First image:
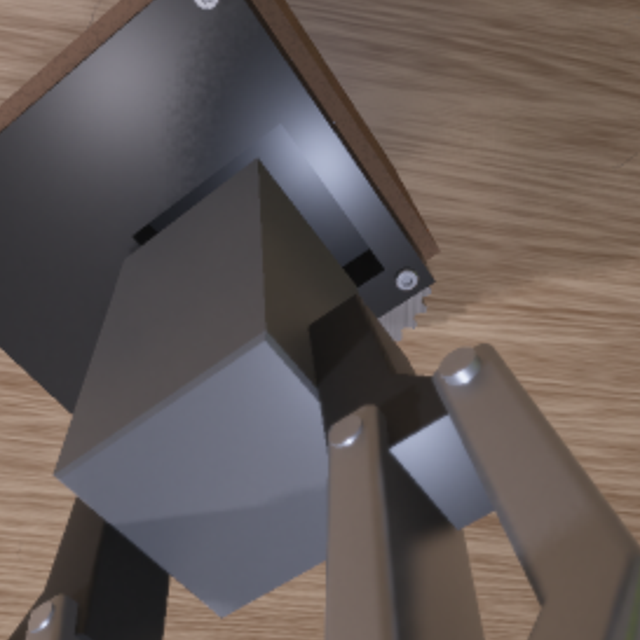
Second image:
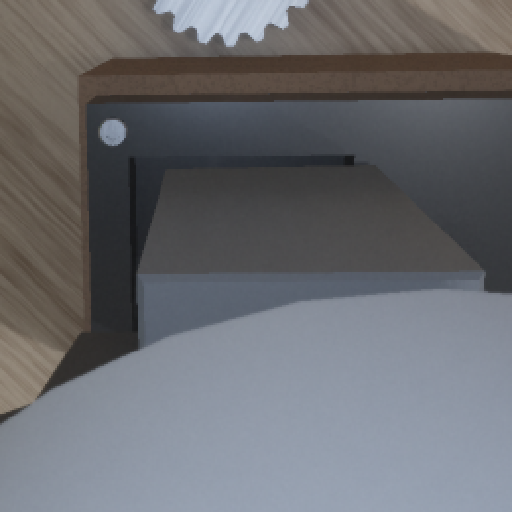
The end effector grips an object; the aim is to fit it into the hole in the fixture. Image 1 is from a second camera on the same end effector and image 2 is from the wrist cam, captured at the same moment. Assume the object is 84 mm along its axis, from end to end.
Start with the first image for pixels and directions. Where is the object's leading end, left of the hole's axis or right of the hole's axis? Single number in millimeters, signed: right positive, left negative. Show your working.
Tip at (242, 271), hole at (260, 253)
Gap along the axis ≈ 2.9 mm
Pushed straight in, it lands at (242, 267)
Its miss has a component of 18.4 px left
Scale that way ≈ 4.09 px/mm
Offset = 18.4 / 4.09 = 4.5 mm
Answer: -4.5
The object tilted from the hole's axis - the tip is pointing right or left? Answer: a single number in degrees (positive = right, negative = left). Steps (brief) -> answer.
Tip at (242, 271)
50 mm back along its center line: (241, 378)
If it were straight, that would be at (241, 378)
The difference has a component of 0.0 px left
At about 5.29 px/mm, that's 0.0 / 5.29 = 0.0 mm
Its rear end leans asin(0.0 / 50) = 0° that way
Answer: 0
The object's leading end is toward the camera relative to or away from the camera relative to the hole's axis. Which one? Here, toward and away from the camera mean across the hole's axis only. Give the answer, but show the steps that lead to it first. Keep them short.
The first image: tip at (242, 271), hole at (260, 253)
The second image: tip at (270, 267), hole at (240, 264)
Let g be the gap along the axis, d the offset away from the first image's camera, and s the offset to the right in the first image
s ≈ -4.5 mm
In the first image it looks 4.3 mm out along the axis: 0.38 g + 0.93 d + 0.03 s = 4.3
In the second image it looks 1.1 mm out along the axis: 0.24 g - 0.72 d - 0.65 s = 1.1
Solving: g = 3.0 mm, d = 3.5 mm
Answer: away
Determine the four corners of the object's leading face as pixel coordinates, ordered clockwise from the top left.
(129, 258), (256, 161), (351, 284), (230, 367)
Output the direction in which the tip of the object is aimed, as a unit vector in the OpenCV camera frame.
[-0.03, -0.54, 0.84]
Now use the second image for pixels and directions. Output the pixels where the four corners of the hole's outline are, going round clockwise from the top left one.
(128, 156), (355, 154), (350, 371), (132, 368)
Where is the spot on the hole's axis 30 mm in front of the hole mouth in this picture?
(245, 305)
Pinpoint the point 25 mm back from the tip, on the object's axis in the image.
(278, 301)
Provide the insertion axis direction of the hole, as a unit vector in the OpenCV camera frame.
[0.09, -0.18, 0.98]
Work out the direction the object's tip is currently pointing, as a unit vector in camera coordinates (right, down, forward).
[0.09, -0.18, 0.98]
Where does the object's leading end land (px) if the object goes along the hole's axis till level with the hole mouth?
(269, 263)
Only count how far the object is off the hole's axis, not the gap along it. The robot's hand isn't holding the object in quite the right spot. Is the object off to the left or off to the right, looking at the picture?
It's off to the right.
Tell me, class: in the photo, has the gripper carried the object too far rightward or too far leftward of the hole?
It has carried it too far rightward.
